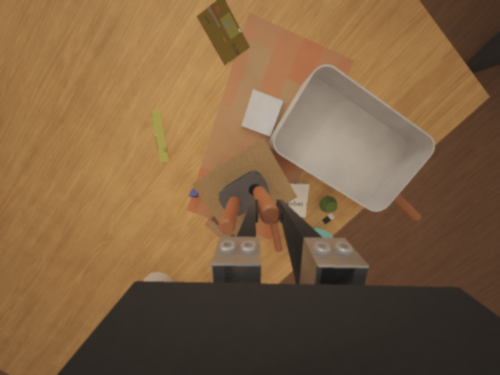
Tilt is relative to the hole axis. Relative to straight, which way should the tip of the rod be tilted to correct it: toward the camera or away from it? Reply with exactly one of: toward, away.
toward

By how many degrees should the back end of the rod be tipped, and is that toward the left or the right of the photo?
3°, toward the left.

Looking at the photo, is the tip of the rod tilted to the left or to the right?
To the left.

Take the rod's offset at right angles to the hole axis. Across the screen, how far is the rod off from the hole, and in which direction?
5.5 mm to the right

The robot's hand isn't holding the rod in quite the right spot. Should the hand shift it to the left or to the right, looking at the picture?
It should shift it to the left.
